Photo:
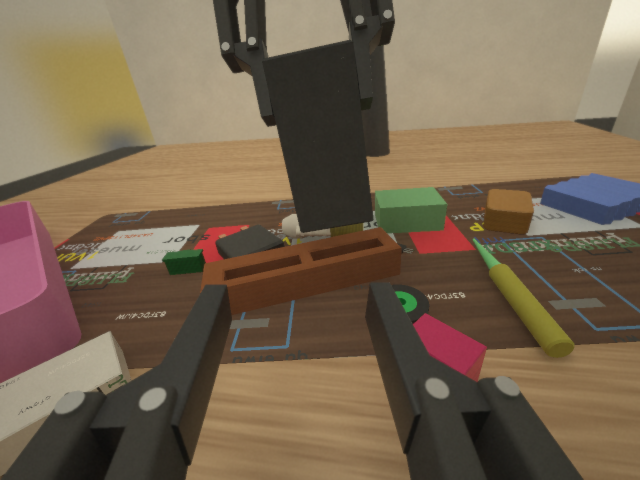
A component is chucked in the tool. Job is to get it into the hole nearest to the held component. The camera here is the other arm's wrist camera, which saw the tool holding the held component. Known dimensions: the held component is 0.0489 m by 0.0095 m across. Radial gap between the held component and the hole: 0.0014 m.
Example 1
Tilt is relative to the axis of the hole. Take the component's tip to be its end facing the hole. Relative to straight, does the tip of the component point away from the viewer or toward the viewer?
toward
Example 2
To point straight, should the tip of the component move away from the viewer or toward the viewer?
away
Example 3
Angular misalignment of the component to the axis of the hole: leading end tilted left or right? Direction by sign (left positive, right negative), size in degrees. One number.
-5
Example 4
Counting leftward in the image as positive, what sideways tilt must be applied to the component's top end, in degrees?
-5°
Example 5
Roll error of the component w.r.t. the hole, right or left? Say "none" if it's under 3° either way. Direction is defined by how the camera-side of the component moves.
Left
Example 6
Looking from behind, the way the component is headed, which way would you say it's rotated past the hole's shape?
Clockwise.
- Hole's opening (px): (346,247)
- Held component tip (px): (336,225)
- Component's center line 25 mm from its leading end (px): (330,189)
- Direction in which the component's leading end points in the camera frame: [0.18, 0.90, 0.40]
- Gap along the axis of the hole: 18.8 mm
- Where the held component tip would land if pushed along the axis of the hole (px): (338,249)
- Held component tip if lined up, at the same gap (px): (345,224)
